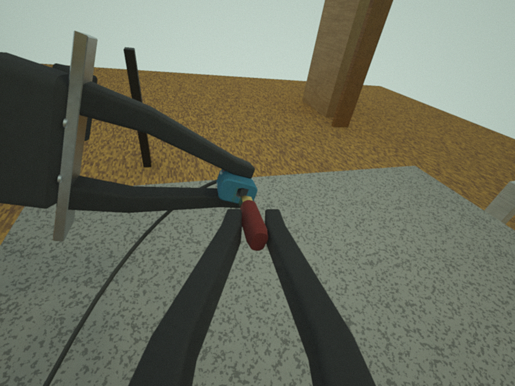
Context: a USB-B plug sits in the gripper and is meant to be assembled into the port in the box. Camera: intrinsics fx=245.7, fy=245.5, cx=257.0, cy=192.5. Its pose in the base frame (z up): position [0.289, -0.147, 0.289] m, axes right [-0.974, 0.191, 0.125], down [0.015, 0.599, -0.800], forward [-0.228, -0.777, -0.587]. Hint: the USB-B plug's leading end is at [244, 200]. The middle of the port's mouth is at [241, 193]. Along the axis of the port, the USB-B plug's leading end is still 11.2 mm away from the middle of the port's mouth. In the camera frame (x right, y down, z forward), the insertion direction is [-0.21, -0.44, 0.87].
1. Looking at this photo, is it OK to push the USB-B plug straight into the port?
Yes. It's lined up and straight, so guide it straight in.
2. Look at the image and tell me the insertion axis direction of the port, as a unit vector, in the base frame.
[0.00, -0.98, -0.19]
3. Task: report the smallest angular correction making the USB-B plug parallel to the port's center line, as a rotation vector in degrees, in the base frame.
[0, 0, 0]
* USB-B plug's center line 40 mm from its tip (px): [256, 233]
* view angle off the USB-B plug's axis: 30°
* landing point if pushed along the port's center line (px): [241, 193]
